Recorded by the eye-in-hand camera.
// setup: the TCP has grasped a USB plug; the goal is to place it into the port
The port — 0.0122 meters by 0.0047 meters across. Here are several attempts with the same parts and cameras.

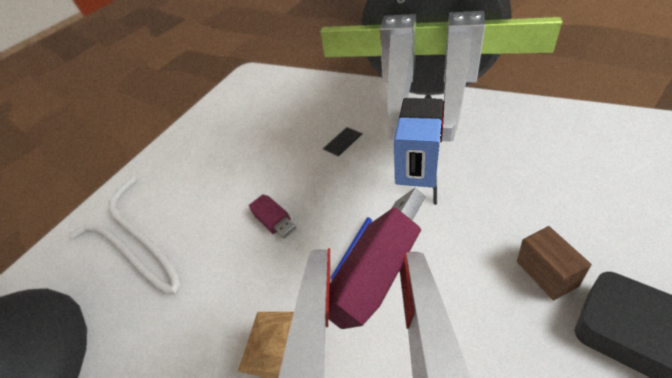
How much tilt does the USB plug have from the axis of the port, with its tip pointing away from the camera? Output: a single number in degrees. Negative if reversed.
-2
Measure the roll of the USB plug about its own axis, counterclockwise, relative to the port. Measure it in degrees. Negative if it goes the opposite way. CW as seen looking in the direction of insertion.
-35
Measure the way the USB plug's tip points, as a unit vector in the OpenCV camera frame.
[0.52, -0.67, 0.53]

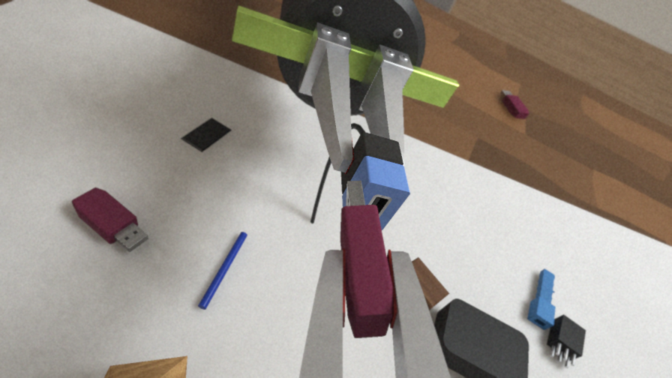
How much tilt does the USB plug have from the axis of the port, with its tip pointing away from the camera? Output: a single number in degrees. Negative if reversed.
-2
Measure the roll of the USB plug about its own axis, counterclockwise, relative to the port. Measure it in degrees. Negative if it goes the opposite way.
20
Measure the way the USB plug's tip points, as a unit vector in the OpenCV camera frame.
[-0.07, -0.74, 0.66]

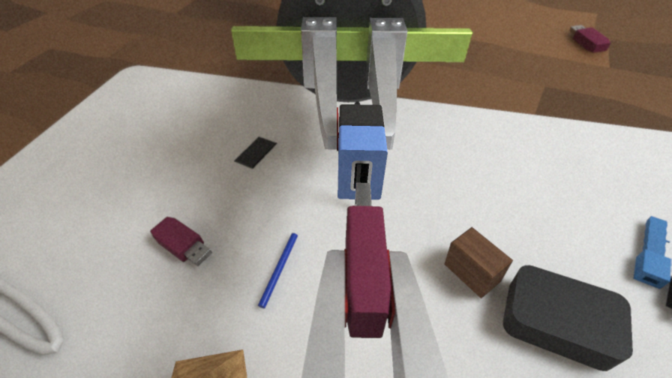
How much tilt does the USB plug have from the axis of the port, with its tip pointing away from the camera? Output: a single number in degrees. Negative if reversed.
0
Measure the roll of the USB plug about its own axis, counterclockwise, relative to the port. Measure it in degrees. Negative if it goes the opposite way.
0
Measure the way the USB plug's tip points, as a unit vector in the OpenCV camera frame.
[0.02, -0.72, 0.70]

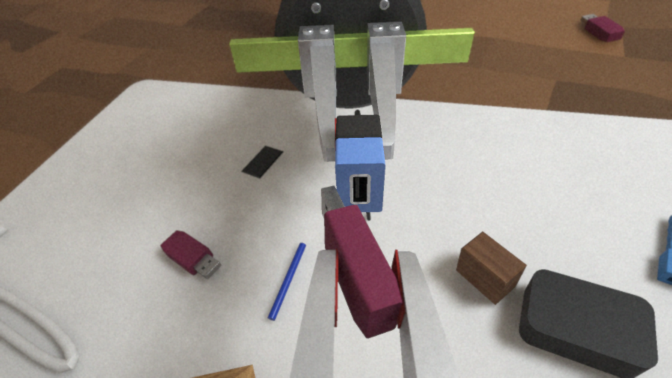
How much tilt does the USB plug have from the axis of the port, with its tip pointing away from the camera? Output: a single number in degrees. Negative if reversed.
1
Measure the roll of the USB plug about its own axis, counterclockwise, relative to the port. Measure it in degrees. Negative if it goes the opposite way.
-3
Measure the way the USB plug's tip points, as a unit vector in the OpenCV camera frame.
[-0.33, -0.66, 0.67]

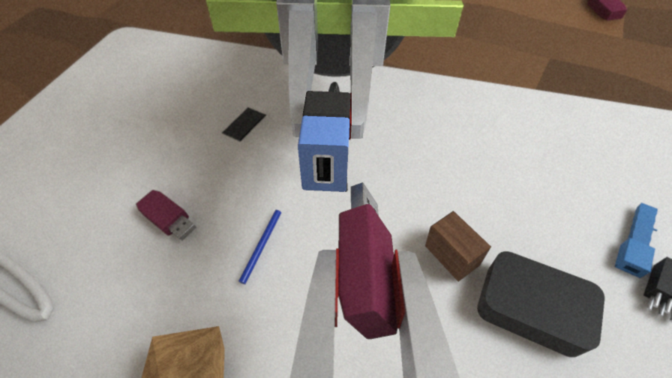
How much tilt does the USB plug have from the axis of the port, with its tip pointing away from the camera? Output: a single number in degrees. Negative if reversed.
6
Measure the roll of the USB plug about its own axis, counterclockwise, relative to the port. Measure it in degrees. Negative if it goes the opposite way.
29
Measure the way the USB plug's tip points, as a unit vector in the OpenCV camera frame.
[0.02, -0.72, 0.70]

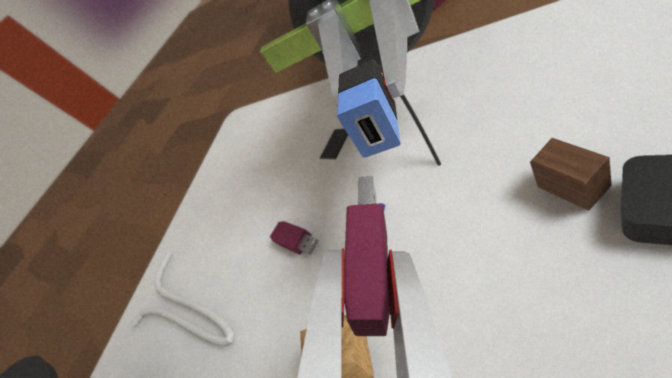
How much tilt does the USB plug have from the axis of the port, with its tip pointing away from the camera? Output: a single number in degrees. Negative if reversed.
-5
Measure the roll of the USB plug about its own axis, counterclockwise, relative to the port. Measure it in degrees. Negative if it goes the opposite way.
-17
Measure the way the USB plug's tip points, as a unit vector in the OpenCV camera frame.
[0.05, -0.81, 0.59]
